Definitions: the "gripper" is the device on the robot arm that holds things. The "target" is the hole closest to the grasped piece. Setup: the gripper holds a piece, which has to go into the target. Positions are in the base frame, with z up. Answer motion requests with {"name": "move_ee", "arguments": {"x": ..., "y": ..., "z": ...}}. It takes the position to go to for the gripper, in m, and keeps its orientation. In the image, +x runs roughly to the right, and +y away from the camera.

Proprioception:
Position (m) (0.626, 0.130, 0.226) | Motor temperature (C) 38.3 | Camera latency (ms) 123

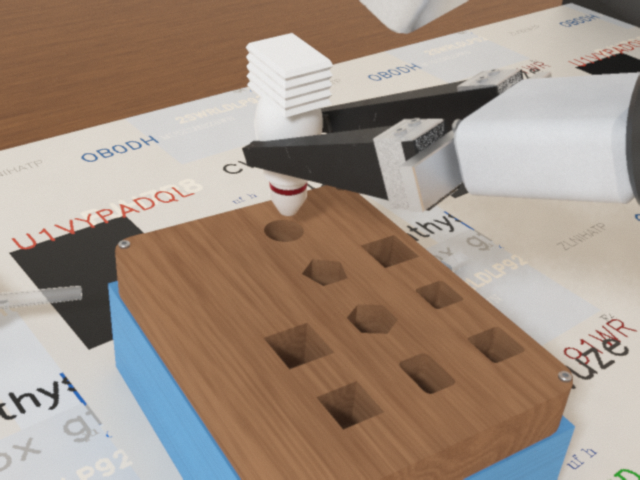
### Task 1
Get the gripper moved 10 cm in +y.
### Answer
{"name": "move_ee", "arguments": {"x": 0.626, "y": 0.230, "z": 0.226}}
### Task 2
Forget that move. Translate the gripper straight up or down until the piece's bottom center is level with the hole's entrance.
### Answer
{"name": "move_ee", "arguments": {"x": 0.626, "y": 0.130, "z": 0.214}}
